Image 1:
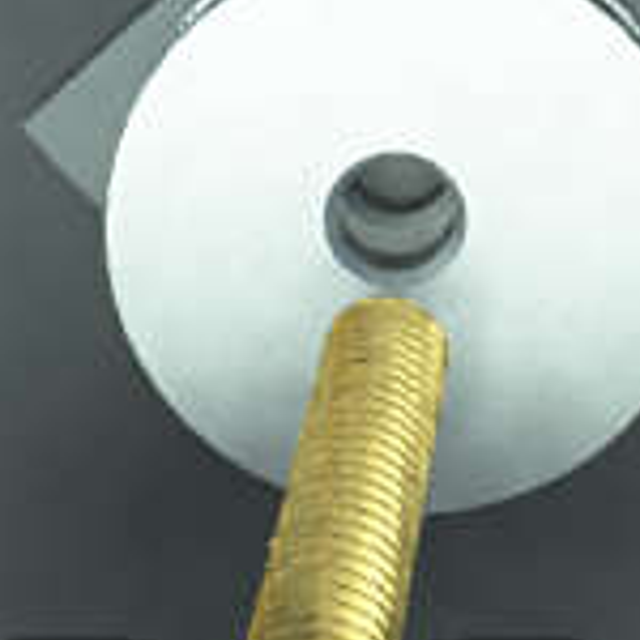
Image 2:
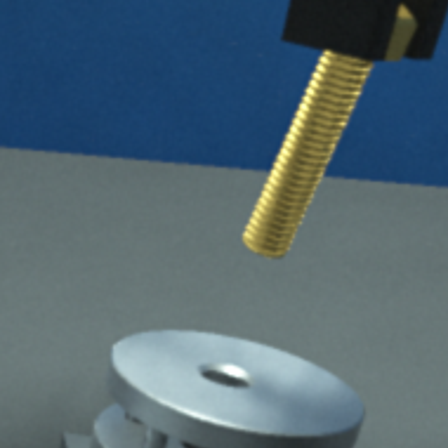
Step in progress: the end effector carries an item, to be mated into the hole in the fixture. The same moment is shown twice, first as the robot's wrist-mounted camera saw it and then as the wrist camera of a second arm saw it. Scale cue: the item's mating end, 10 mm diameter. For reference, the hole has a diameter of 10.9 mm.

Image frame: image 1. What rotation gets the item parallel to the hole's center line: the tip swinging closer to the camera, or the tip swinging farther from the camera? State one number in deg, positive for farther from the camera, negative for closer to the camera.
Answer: +12

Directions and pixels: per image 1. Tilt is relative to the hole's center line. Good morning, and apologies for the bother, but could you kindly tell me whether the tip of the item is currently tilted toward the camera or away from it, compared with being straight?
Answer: Toward
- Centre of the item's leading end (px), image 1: [387, 346]
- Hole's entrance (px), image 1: [395, 220]
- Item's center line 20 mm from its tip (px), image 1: [354, 502]
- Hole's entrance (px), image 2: [226, 375]
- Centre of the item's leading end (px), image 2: [263, 247]
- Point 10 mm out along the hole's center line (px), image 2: [237, 333]
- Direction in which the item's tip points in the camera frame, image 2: [-0.27, 0.76, 0.59]
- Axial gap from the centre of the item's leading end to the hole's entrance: 29.6 mm
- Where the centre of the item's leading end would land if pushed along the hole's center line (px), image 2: [229, 376]
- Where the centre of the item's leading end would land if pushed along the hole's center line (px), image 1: [394, 227]

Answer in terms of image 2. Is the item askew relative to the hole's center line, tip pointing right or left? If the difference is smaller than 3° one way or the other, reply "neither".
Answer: Left

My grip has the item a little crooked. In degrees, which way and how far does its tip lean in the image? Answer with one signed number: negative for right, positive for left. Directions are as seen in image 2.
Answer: 9°
